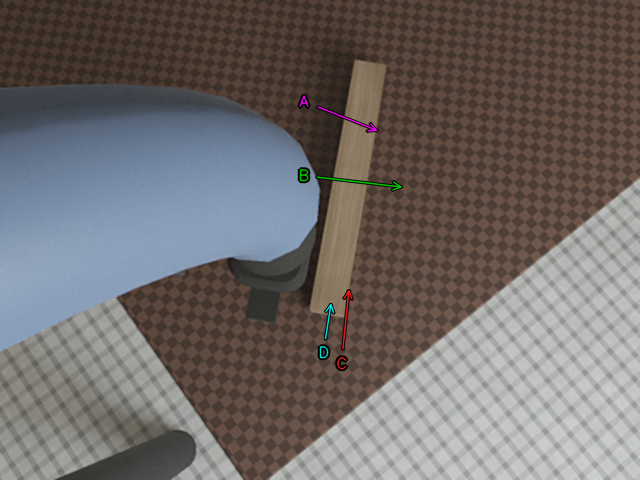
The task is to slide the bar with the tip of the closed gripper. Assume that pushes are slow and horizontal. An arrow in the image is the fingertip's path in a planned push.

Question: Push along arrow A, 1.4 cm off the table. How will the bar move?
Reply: It slides, and turns clockwise by about 15° (seen from above).
